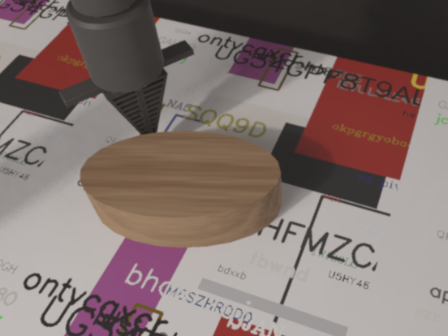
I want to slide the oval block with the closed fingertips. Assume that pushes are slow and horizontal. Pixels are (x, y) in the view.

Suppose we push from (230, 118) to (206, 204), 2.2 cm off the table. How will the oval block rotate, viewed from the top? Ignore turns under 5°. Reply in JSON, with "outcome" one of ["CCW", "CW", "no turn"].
{"outcome": "CW"}
